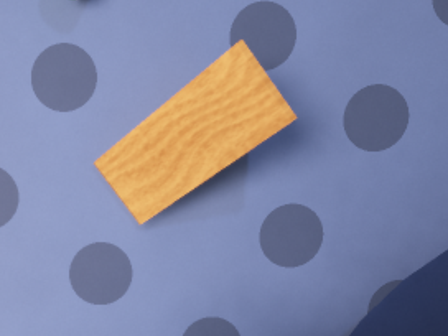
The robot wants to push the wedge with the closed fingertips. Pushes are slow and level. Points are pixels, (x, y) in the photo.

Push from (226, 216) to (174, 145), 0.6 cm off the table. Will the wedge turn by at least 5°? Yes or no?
Yes

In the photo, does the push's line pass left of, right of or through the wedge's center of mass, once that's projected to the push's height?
Left of it

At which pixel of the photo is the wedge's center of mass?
(196, 132)

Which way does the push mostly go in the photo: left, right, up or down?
up
